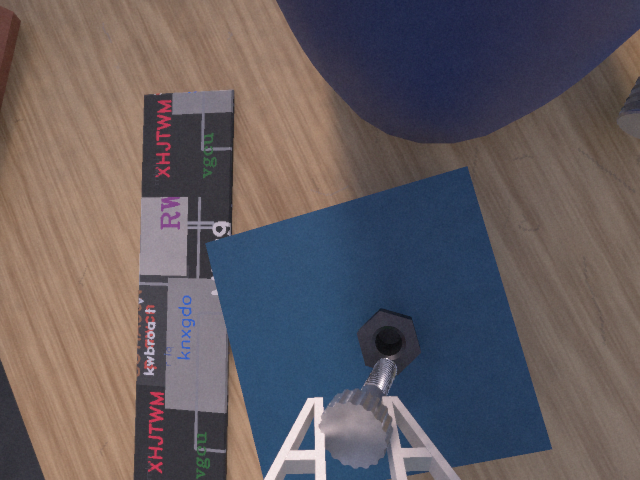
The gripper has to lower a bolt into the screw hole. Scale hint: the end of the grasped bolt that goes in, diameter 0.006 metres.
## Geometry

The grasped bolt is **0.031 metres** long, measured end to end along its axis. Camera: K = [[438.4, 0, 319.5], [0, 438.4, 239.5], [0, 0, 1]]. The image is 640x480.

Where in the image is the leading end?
(386, 368)
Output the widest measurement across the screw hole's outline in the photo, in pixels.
28
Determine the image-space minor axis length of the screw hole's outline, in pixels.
26
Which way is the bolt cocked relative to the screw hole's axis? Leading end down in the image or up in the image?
up
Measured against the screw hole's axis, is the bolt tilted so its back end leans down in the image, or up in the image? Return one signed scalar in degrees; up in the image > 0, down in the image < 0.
-11.3
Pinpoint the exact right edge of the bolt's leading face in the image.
(397, 369)
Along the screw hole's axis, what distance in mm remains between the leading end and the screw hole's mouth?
Can't tell exactly when looking along the axis: about 5 to 19 mm. A side view would help.
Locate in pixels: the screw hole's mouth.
(388, 343)
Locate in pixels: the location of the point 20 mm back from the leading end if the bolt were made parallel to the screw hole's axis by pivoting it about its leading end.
(383, 391)
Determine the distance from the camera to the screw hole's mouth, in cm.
12.8 cm
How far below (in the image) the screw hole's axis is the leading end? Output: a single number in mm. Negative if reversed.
5.2
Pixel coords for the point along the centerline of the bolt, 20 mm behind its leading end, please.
(366, 406)
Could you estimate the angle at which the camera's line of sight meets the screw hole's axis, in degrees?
11.2
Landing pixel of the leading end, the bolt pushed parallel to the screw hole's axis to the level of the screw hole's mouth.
(387, 361)
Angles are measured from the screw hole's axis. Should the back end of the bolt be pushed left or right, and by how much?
Right, 11.1°
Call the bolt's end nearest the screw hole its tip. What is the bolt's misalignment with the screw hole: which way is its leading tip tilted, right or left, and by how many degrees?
Right, 11.1 degrees
